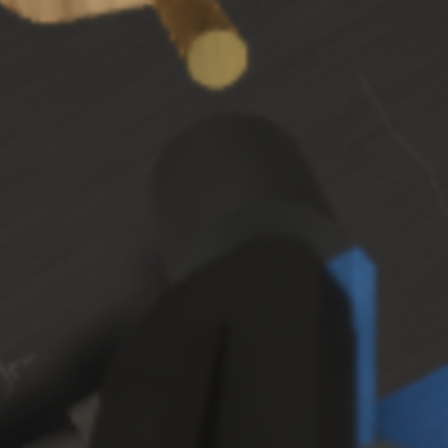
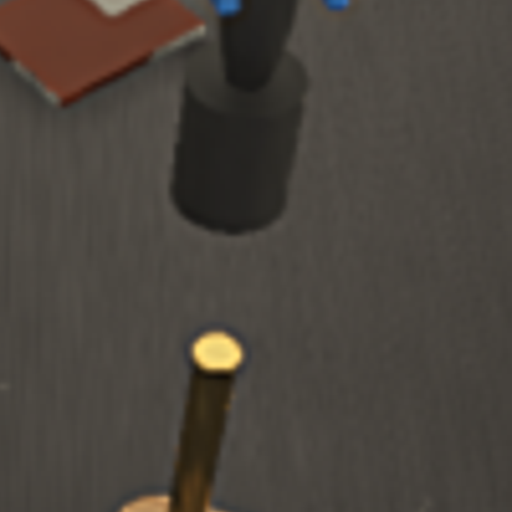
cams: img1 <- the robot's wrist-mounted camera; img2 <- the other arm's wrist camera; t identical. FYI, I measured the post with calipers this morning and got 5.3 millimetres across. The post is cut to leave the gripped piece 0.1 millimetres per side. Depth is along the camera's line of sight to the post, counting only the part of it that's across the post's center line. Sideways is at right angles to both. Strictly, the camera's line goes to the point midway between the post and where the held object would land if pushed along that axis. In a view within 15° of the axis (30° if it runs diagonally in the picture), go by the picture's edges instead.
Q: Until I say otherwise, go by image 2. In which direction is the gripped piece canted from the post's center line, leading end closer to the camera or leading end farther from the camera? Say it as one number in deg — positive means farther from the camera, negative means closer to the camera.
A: -2
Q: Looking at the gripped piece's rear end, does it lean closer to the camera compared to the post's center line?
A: no
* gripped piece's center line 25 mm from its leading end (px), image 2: (257, 10)
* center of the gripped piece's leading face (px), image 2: (227, 195)
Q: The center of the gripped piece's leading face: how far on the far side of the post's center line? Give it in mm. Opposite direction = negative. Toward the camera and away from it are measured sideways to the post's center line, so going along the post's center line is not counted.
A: 4.1
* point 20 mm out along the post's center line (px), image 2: (239, 232)
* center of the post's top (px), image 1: (217, 58)
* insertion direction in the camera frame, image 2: [-0.04, 0.58, 0.82]
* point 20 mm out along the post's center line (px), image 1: (267, 141)
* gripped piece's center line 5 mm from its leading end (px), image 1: (240, 215)
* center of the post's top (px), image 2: (217, 352)
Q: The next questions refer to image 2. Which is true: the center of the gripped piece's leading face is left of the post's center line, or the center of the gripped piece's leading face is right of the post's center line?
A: left
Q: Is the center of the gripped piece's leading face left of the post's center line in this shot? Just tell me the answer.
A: yes
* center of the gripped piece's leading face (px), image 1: (229, 188)
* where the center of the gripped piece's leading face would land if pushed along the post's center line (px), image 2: (205, 323)
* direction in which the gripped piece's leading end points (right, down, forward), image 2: [-0.04, 0.61, 0.79]
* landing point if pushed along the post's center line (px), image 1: (181, 95)
